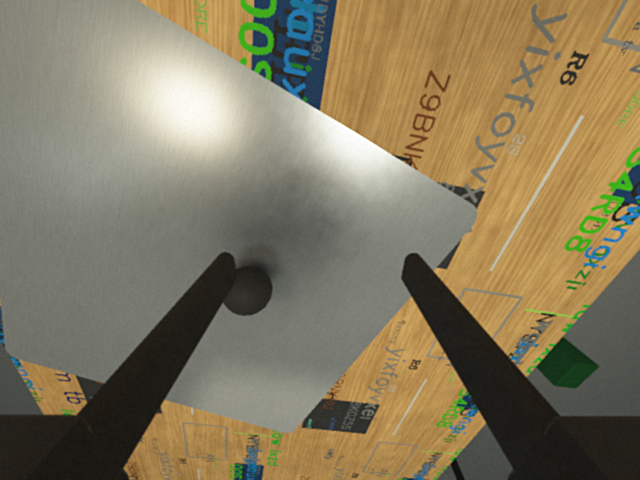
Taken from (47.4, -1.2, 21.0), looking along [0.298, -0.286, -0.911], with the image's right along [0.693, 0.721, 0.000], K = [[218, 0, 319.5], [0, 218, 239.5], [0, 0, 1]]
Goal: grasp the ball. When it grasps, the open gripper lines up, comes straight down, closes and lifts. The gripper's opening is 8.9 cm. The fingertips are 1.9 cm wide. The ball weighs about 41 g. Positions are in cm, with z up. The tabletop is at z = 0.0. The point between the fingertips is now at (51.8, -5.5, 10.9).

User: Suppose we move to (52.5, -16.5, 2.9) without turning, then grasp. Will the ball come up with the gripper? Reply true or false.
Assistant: true

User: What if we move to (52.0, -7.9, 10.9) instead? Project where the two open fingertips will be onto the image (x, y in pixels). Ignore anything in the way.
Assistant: (212, 292) and (368, 293)

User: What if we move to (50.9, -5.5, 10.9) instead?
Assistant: (222, 255) and (391, 256)

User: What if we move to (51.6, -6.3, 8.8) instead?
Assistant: (238, 253) and (378, 254)

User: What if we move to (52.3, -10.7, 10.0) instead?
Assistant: (198, 311) and (335, 311)

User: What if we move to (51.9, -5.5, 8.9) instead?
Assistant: (248, 250) and (391, 250)

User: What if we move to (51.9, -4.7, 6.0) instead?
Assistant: (267, 225) and (388, 226)

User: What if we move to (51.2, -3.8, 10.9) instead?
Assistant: (247, 237) and (423, 238)

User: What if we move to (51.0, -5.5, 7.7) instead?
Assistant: (243, 233) and (378, 234)
